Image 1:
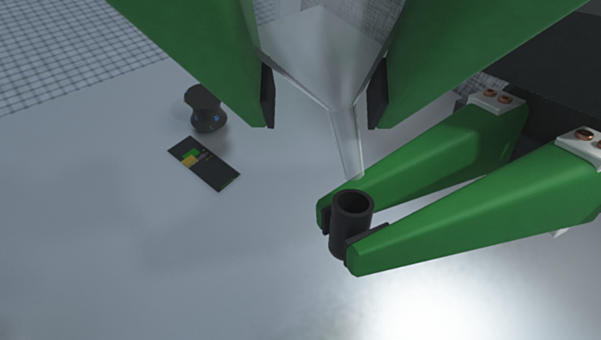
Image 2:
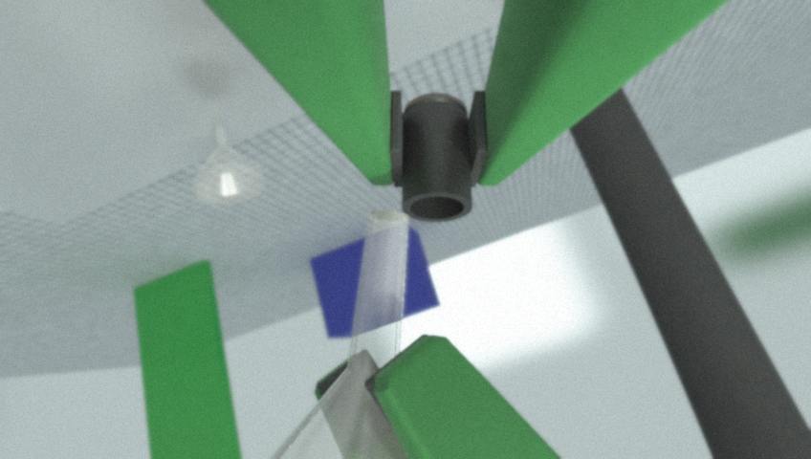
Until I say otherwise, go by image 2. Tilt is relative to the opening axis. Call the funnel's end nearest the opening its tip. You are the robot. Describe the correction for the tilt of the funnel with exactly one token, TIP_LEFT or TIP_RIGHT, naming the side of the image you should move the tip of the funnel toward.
TIP_LEFT
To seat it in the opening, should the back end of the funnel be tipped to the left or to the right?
right
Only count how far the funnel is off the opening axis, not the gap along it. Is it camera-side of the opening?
Yes.
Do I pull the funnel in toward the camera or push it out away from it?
Push it out away from the camera, 5.6 mm.
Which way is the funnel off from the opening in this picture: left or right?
left
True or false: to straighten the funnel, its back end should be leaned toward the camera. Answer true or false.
true
